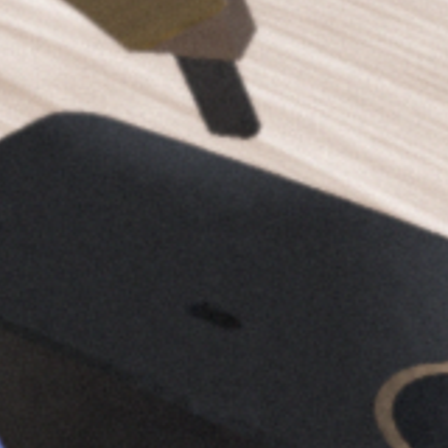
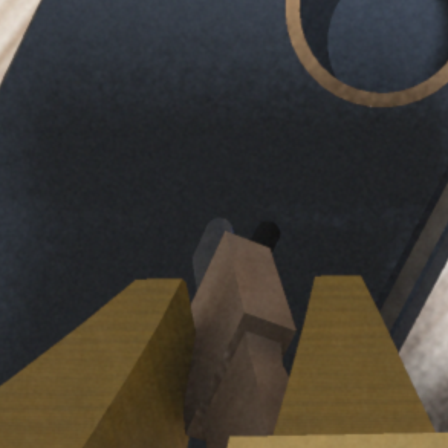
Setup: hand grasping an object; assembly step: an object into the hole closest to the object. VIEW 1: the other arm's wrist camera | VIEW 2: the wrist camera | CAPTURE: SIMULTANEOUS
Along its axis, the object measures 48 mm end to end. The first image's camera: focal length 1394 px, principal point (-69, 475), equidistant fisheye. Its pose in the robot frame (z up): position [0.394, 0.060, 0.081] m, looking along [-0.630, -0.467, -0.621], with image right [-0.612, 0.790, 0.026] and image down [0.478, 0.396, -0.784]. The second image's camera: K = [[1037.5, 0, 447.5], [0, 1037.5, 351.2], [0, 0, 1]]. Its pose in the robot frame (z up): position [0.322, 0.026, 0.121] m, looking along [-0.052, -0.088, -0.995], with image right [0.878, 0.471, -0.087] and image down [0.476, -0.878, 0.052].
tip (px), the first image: (234, 128)
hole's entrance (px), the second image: (260, 246)

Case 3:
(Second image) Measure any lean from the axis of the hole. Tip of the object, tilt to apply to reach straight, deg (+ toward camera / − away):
26°

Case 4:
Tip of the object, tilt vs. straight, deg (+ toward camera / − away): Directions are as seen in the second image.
-26°
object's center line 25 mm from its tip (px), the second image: (241, 390)

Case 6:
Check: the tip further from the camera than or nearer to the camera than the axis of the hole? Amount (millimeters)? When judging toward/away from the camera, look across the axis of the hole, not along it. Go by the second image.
nearer, 1.1 mm
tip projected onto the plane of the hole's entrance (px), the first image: (205, 319)

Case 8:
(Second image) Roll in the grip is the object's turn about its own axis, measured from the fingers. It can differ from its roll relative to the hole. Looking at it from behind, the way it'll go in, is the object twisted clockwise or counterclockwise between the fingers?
clockwise

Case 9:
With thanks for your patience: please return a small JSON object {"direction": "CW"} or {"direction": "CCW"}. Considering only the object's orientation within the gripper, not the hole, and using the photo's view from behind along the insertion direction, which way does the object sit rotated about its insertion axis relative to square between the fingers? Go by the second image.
{"direction": "CW"}
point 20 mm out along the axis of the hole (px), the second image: (195, 234)
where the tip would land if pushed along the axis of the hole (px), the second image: (269, 253)
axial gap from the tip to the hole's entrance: 18.6 mm
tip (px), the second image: (212, 243)

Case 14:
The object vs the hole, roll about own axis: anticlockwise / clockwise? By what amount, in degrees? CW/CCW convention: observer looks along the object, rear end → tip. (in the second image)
anticlockwise, 2°
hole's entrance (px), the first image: (213, 314)

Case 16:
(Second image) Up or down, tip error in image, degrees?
Up 20°

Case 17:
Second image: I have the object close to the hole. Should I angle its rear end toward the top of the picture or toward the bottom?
Top

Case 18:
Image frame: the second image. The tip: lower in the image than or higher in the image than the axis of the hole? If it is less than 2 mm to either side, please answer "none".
none

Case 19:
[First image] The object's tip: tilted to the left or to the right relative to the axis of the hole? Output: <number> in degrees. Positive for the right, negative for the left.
22

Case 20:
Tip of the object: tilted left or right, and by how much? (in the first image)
Right by 22°
